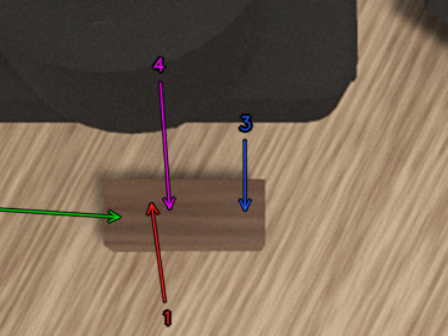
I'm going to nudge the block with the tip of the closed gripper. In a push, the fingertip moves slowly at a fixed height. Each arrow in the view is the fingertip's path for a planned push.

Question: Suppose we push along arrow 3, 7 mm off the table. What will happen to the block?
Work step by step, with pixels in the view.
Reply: The push goes from (244, 140) to (245, 209).
In the view, it goes mostly down.
The center of mass is at (185, 216).
The push's line passes right of the center of mass.
Pushing down, right of the center of mass, turns it clockwise.
Answer: It slides, and turns clockwise by about 30° (seen from above).
